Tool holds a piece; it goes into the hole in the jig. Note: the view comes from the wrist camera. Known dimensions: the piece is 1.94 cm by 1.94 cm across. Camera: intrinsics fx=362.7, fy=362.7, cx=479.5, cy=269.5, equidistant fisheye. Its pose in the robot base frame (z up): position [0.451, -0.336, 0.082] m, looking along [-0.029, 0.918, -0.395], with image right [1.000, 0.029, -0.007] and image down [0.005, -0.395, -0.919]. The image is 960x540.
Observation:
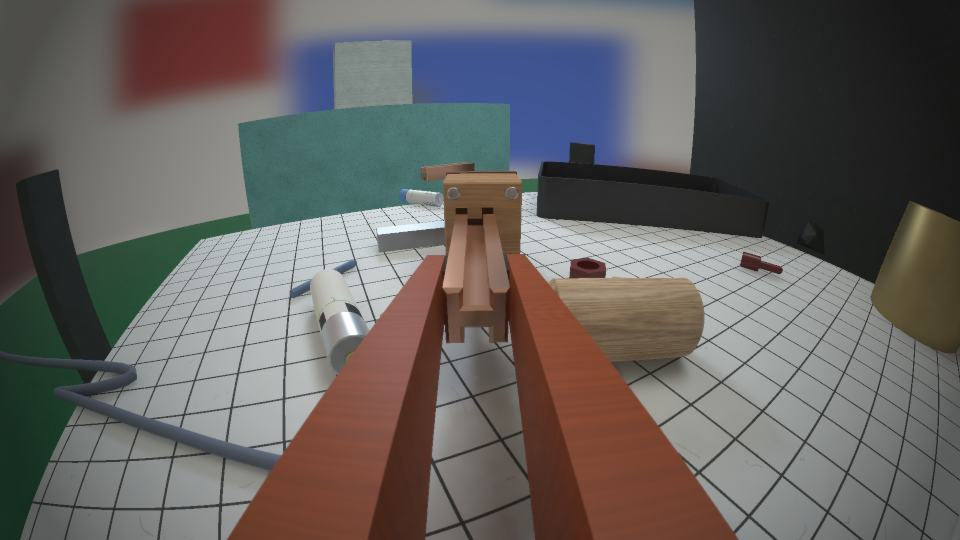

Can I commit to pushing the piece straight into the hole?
Not yet. Shift the piece 1.7 mm to the near side. Then slide it straight in.

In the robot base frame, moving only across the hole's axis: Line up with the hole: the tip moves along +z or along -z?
+z

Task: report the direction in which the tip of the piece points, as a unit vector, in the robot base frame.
[-0.04, 1.00, 0.00]

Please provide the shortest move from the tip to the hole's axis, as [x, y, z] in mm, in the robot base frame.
[-0.3, 0.0, 1.7]

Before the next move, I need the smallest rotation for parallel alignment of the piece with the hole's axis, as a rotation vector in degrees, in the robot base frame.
[0, 0, 0]

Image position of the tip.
(475, 232)

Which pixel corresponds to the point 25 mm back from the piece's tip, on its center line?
(475, 248)

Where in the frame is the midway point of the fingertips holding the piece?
(476, 274)

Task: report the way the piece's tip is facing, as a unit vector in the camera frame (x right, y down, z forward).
[-0.02, -0.40, 0.92]

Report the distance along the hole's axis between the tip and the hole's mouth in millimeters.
5.5 mm

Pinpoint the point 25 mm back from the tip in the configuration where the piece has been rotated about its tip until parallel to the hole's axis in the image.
(475, 248)

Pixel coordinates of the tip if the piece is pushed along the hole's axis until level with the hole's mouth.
(475, 228)
